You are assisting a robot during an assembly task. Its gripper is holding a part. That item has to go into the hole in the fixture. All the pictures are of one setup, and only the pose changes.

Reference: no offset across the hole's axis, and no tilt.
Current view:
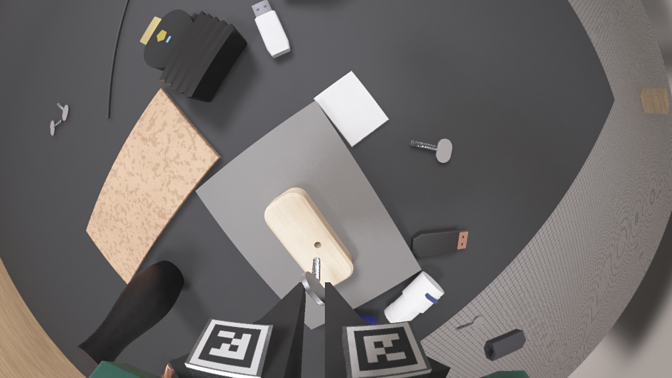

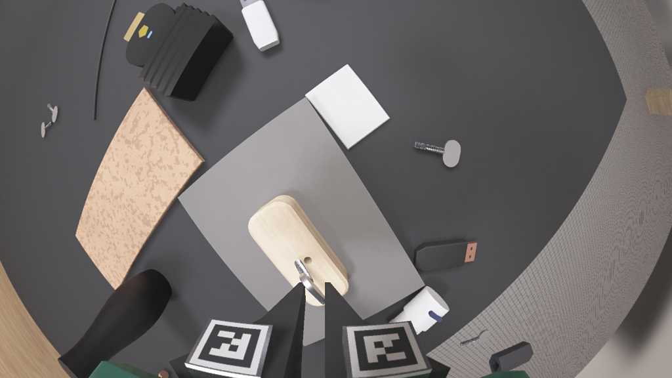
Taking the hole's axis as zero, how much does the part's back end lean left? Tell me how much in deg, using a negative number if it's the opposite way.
-20

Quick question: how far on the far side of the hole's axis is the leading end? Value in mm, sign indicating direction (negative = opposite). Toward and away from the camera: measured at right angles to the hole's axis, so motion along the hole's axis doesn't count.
1

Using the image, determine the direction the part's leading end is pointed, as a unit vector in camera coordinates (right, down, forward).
[-0.38, -0.18, 0.91]

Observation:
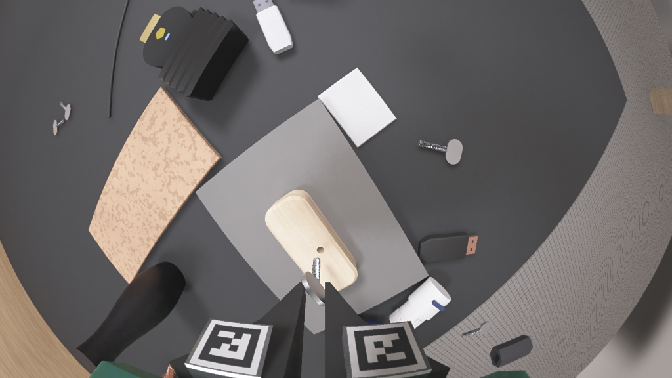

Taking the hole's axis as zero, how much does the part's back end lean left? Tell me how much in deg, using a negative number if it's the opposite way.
-2

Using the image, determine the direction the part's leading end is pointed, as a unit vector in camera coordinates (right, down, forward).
[-0.04, -0.22, 0.97]

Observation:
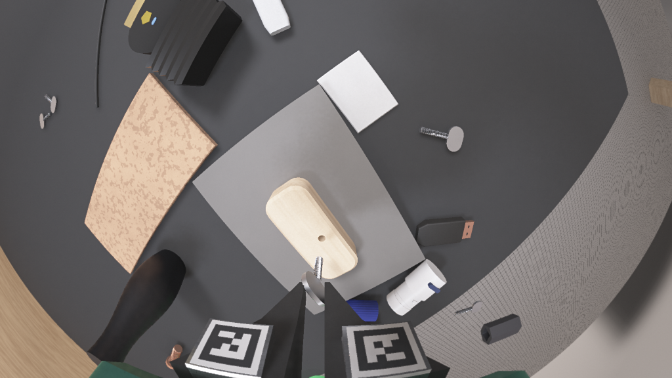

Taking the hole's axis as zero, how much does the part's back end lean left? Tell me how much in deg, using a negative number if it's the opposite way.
3

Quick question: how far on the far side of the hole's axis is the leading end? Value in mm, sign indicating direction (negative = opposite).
3

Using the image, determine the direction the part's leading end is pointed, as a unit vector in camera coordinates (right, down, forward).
[0.01, -0.24, 0.97]

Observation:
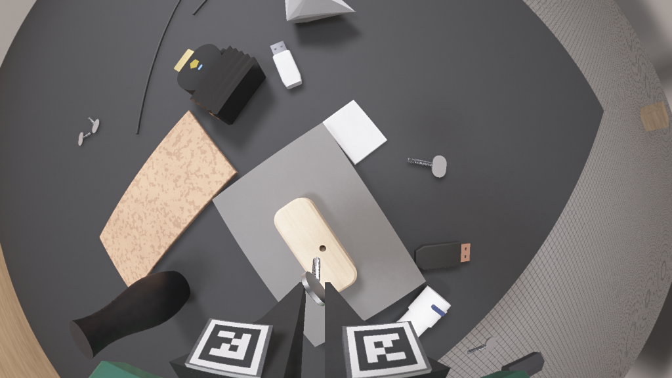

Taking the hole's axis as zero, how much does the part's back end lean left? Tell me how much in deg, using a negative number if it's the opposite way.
-3

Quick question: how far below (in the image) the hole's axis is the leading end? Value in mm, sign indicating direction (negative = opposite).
1

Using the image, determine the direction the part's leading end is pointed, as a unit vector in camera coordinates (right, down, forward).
[-0.04, -0.22, 0.97]

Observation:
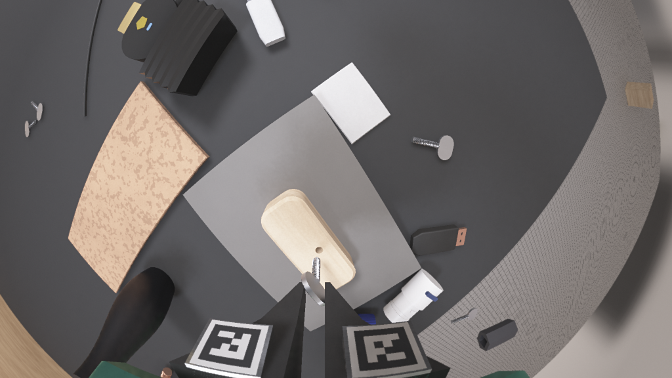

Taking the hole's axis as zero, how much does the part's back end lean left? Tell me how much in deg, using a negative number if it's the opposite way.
4

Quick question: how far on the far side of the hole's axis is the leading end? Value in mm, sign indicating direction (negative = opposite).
0

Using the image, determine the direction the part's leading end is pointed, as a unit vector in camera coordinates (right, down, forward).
[-0.04, -0.22, 0.97]
